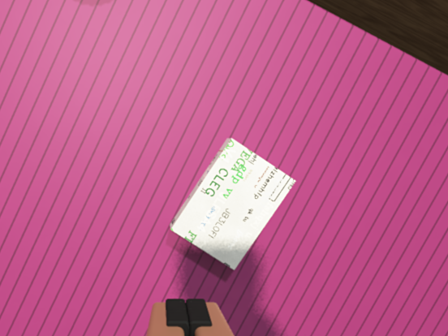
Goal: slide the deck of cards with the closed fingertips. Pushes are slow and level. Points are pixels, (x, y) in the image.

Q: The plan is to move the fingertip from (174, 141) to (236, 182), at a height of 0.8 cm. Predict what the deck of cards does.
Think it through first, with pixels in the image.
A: In the image, it goes mostly right.
The center of mass is at (230, 203).
The push's line passes above the center of mass.
Pushing right, above the center of mass, turns it clockwise.
Answer: It slides, and turns clockwise by about 30° (seen from above).
